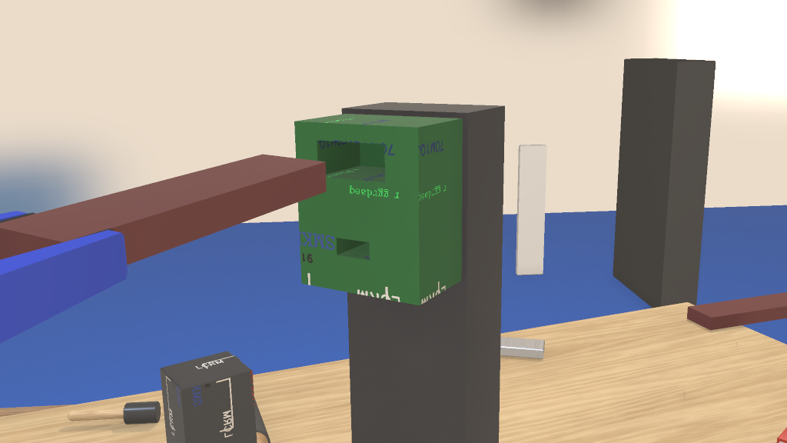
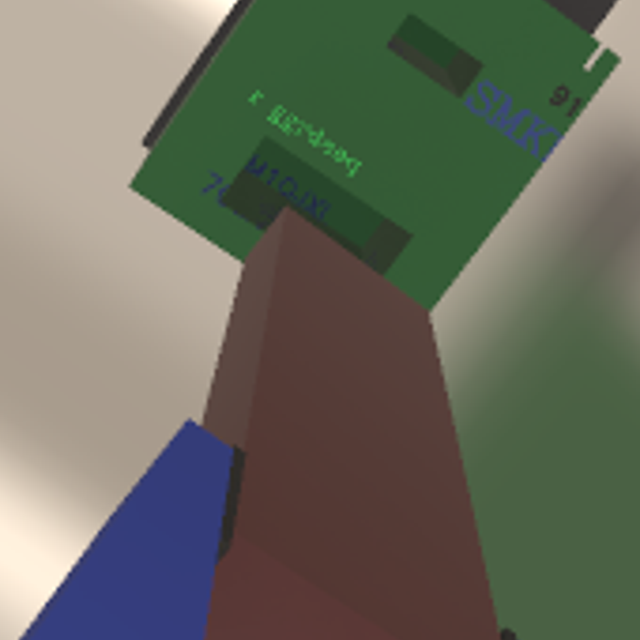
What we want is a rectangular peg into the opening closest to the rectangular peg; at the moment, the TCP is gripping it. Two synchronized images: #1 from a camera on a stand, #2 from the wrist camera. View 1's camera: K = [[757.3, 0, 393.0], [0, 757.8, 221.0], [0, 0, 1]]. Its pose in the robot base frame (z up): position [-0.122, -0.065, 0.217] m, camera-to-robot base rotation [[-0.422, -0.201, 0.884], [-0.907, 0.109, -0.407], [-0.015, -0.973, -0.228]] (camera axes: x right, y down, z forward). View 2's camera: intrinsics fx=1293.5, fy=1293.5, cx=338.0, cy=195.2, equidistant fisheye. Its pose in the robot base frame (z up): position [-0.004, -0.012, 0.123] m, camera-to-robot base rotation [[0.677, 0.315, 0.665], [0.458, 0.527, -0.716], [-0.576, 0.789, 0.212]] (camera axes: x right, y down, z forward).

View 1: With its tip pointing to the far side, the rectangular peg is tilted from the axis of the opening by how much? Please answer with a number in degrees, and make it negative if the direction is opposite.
1.2

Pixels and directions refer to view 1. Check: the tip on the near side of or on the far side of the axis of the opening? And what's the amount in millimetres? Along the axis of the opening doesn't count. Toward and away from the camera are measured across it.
4 mm to the far side

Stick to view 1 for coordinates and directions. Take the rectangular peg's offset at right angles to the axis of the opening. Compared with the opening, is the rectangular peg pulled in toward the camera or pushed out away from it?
Pushed out

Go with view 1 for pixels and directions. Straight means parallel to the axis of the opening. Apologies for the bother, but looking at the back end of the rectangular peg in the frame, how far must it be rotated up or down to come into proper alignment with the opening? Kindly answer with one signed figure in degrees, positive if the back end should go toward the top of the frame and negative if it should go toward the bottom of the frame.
+2.5°

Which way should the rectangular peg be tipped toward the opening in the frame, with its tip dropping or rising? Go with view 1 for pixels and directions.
dropping

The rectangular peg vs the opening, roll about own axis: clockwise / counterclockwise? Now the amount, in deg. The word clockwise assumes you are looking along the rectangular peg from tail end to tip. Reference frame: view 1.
2.3 degrees clockwise

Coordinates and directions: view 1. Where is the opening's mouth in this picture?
(350, 160)

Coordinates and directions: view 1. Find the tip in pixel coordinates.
(293, 172)

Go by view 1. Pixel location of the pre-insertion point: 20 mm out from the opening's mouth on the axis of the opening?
(318, 168)

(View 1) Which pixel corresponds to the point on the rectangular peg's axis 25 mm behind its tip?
(246, 187)

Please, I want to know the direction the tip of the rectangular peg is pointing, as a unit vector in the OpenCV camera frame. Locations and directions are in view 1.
[0.49, -0.24, 0.84]

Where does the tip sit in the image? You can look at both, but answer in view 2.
(337, 285)

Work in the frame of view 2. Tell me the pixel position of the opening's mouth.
(316, 218)

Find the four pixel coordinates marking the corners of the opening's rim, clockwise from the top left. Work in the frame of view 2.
(265, 135), (413, 235), (365, 299), (218, 201)

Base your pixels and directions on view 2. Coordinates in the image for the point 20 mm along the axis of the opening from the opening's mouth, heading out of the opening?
(314, 254)

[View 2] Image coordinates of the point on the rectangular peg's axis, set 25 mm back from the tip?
(337, 340)

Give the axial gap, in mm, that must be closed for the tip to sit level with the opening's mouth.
29 mm

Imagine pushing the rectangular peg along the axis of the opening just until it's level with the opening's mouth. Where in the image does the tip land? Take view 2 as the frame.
(336, 229)

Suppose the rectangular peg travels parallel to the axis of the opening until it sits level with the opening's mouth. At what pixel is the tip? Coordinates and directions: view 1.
(341, 161)

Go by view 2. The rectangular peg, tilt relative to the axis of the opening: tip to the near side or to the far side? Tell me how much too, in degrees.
2.7 degrees to the far side

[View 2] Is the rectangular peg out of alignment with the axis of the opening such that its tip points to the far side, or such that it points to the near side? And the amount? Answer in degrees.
2.7 degrees to the far side
